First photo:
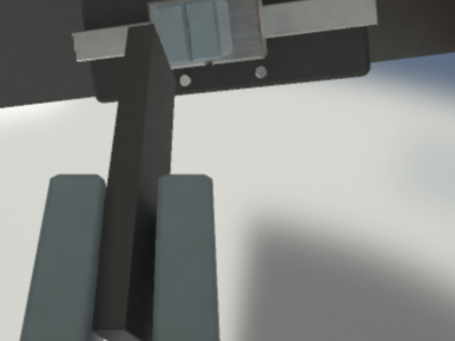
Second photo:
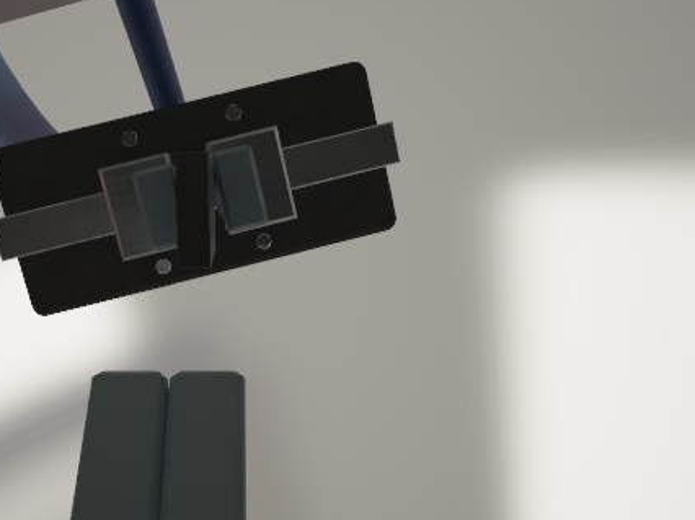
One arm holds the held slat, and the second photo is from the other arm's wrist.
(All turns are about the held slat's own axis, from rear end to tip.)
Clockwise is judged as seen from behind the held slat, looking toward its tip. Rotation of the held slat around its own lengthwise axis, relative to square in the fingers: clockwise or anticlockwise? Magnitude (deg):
anticlockwise, 13 deg
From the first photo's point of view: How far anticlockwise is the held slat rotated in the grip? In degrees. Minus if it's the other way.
13
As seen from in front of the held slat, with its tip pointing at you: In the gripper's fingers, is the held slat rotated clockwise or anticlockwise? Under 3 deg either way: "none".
clockwise
